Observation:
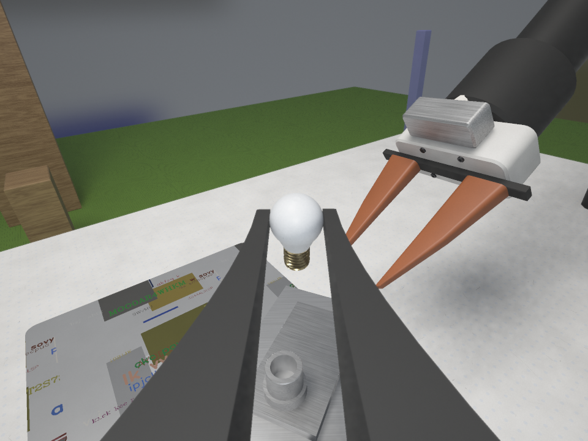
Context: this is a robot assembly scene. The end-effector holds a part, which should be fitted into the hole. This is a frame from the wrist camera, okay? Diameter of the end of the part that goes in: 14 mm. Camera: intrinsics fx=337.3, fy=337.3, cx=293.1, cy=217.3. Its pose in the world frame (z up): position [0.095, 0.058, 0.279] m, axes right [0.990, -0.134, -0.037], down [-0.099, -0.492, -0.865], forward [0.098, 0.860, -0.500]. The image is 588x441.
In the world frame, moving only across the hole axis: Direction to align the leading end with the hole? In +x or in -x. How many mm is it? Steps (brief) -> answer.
Move right ≈ -10.6 mm, along [1.00, -0.08, 0.00]
Move away from the camera ≈ -21.0 mm, along [0.08, 1.00, 0.00]
x: -10.6 × 1.0 + -21.0 × 0.08 = -12.3 mm
Answer: -x, 12.3 mm
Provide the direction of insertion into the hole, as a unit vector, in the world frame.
[0.00, 0.00, -1.00]
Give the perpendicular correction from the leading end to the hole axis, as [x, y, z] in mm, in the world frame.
[-12.3, -20.1, 0.0]
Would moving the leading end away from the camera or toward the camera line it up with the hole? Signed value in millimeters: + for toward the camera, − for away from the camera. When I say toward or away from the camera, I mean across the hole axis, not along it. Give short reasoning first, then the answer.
Leading end at (296, 261), hole at (283, 366)
Gap along the axis ≈ 57.4 mm
Pushed straight in, it lands at (299, 335)
Its miss has a component of 29.7 px away from the camera
Scale that way ≈ 1.41 px/mm
Offset = 29.7 / 1.41 = 21.1 mm
Answer: +21.1
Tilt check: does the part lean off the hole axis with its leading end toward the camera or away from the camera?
Away
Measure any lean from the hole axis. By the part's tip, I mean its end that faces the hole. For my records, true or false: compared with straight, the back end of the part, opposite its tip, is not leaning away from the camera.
True
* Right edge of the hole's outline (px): (297, 365)
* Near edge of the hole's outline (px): (284, 378)
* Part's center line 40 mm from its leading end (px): (296, 203)
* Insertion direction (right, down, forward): [0.04, 0.87, 0.50]
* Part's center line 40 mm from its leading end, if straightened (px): (294, 194)
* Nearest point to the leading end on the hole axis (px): (277, 289)
